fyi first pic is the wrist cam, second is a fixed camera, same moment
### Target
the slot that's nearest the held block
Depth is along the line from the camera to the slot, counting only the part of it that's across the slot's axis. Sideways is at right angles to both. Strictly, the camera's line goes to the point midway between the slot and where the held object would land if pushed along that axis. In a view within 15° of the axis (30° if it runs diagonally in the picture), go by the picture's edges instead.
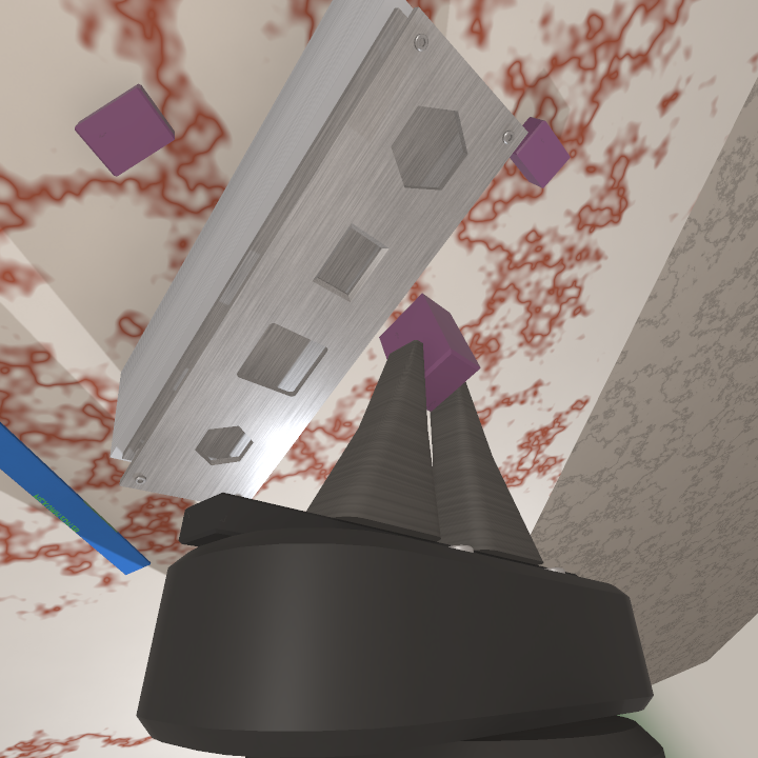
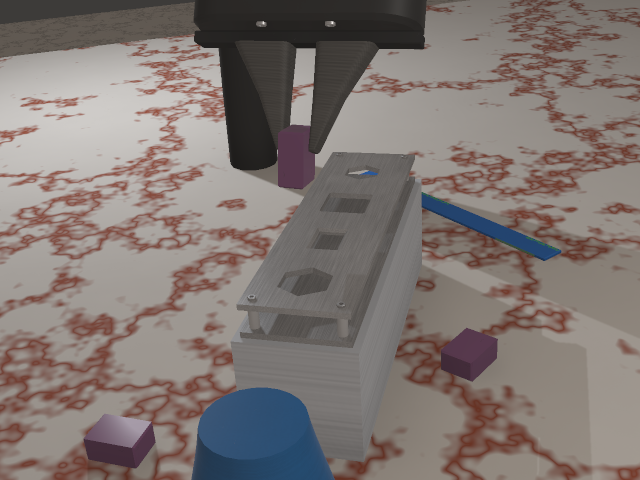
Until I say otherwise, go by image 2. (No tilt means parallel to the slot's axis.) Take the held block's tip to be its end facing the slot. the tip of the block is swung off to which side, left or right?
left
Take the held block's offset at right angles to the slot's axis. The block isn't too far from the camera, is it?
Yes, it is.
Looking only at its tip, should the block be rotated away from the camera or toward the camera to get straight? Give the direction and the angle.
Away from the camera, 8°
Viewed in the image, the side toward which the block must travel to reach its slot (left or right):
Right
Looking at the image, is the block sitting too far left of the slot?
Yes
